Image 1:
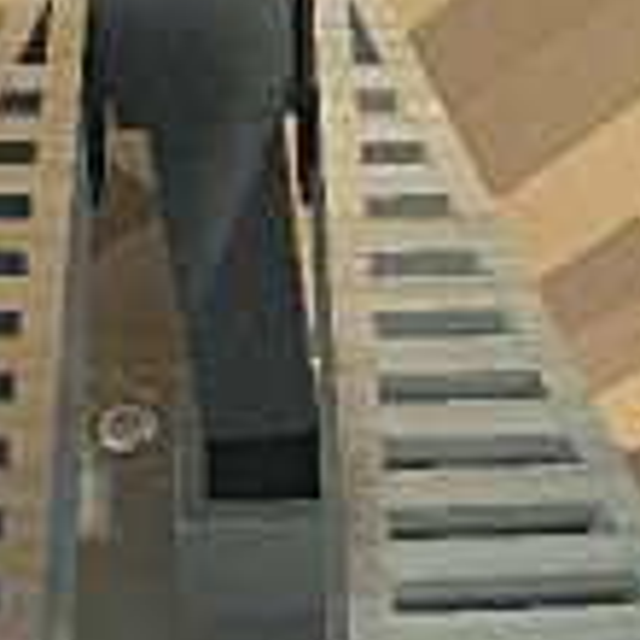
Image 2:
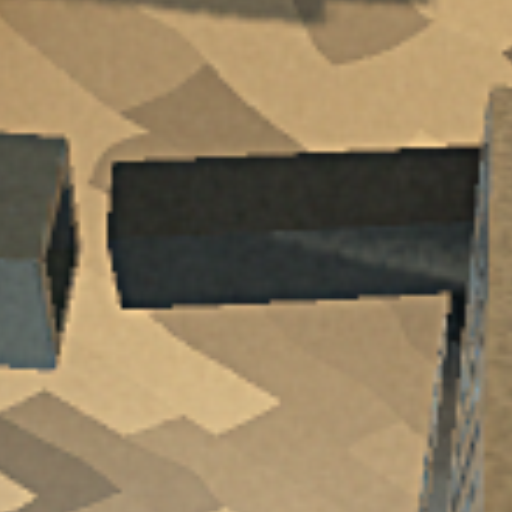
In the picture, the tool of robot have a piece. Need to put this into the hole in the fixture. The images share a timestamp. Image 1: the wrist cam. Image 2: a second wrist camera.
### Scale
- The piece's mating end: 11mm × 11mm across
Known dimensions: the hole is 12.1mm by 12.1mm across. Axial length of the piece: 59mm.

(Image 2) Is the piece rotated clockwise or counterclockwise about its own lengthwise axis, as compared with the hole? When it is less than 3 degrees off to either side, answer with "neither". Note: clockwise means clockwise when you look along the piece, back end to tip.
neither
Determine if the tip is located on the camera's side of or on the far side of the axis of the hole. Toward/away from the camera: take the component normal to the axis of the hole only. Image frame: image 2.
far side
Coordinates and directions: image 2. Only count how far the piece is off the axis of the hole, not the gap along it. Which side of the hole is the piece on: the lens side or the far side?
the far side
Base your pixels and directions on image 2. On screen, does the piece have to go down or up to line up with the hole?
Down
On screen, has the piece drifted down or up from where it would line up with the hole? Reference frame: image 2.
Up
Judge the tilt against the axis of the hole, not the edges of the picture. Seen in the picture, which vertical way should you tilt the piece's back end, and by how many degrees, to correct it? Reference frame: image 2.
Down, 6.4°
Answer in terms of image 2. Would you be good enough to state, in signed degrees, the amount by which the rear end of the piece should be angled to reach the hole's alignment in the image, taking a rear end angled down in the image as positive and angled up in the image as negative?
+6.4°
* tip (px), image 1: (259, 394)
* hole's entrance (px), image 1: (260, 451)
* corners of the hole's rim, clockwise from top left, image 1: (200, 405), (317, 401), (322, 499), (200, 503)
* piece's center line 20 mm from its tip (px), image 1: (237, 250)
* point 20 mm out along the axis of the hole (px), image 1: (252, 328)
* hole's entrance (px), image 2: (61, 254)
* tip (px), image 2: (116, 235)
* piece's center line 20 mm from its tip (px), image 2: (307, 227)
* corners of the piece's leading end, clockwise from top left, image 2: (112, 161), (126, 233), (121, 310), (105, 239)
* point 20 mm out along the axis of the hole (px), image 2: (254, 268)
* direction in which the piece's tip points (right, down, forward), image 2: [-0.98, 0.04, -0.18]
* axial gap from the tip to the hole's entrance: 5.3 mm
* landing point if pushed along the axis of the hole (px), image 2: (67, 232)
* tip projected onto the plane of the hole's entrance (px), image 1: (261, 425)
